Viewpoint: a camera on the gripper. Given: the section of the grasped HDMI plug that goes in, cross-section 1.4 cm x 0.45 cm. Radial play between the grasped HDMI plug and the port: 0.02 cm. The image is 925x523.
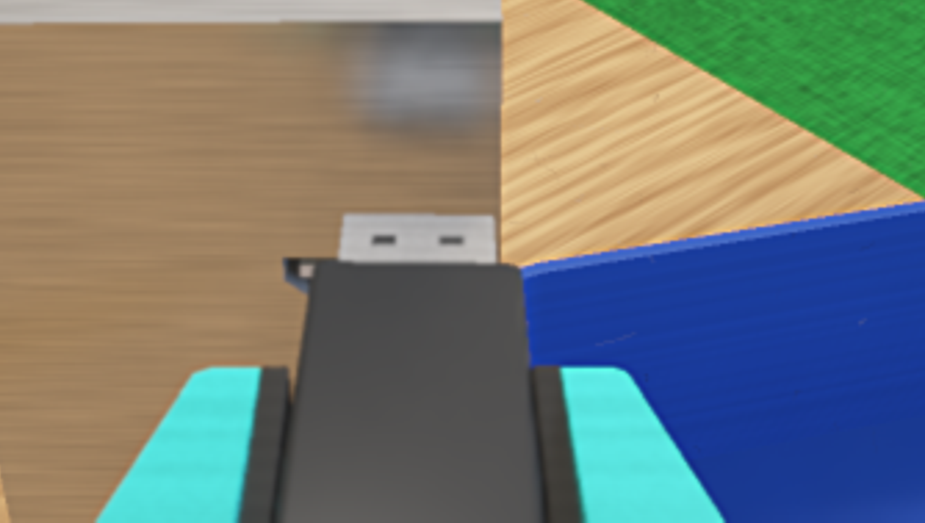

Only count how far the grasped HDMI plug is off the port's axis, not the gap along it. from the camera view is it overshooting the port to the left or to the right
to the right

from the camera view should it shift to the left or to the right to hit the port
to the left

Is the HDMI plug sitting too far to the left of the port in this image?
No

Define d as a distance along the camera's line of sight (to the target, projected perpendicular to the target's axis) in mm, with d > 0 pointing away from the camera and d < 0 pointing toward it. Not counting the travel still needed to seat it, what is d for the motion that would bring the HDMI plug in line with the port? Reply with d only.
13.9

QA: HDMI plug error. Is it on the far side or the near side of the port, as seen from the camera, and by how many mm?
Near side, 13.9 mm

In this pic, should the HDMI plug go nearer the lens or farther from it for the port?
Farther

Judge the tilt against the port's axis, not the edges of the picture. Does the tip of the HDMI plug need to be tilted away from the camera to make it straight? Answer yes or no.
no

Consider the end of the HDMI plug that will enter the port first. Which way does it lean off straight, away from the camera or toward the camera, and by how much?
Away from the camera, 6°
